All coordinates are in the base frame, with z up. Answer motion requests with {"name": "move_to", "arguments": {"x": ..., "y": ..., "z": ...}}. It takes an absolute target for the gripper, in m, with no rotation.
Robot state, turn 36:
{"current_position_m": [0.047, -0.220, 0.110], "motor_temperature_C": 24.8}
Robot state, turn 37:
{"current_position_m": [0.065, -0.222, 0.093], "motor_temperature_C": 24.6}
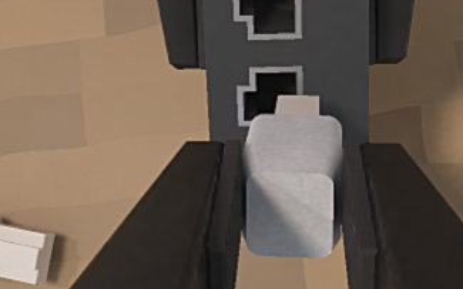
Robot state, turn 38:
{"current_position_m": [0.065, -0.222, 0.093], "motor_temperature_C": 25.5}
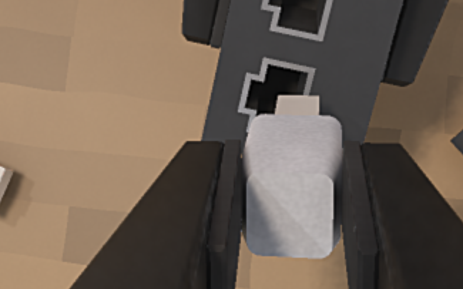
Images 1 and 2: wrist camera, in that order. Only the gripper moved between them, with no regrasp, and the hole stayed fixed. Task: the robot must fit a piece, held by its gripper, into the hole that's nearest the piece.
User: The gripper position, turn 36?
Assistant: [0.047, -0.220, 0.110]
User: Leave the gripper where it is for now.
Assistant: {"name": "move_to", "arguments": {"x": 0.065, "y": -0.222, "z": 0.093}}
